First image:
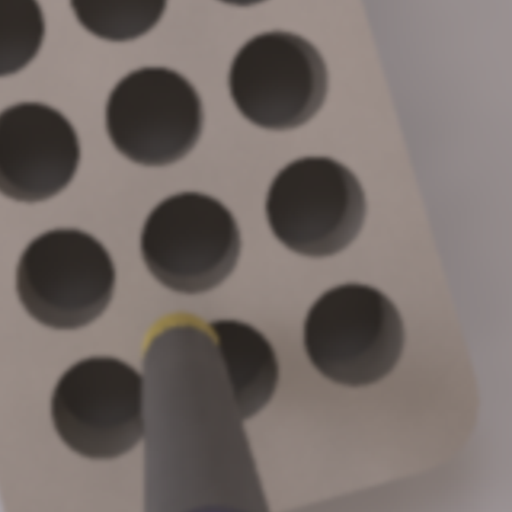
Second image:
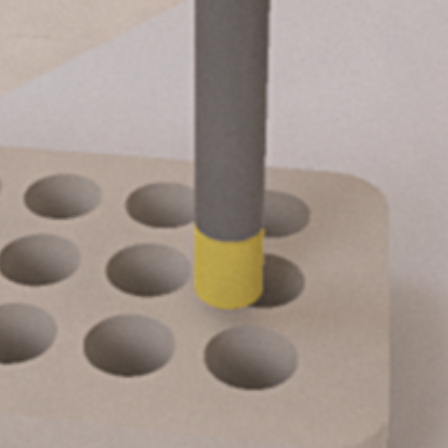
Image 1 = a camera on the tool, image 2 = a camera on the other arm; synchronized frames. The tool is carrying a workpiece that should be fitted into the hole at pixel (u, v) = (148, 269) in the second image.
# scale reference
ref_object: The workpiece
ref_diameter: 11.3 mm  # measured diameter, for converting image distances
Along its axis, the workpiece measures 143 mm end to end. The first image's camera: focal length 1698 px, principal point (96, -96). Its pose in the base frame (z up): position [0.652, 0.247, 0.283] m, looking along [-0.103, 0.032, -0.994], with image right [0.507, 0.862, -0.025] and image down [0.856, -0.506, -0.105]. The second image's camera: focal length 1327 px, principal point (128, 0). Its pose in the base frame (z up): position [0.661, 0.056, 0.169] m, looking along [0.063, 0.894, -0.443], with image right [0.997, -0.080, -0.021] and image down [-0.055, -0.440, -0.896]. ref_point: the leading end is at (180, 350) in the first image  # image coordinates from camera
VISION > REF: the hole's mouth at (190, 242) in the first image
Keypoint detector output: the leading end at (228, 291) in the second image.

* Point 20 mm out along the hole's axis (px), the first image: (195, 256)
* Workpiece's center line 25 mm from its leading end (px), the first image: (185, 379)
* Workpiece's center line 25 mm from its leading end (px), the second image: (230, 166)
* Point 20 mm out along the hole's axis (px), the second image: (146, 172)
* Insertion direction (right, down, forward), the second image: [0.02, 0.90, 0.44]
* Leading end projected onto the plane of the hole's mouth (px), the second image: (228, 298)
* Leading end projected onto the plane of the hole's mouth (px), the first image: (180, 348)
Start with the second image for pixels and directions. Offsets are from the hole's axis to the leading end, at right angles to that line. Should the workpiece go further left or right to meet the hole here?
left
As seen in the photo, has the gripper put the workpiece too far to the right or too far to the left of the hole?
It has put it too far to the right.
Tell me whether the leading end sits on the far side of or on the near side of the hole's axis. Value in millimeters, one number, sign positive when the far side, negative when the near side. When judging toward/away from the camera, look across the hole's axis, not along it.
-8
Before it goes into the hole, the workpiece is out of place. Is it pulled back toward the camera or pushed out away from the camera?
Pulled back
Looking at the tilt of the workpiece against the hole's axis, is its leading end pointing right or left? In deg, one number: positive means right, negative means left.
0
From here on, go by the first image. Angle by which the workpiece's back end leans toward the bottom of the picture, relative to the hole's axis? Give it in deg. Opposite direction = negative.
0
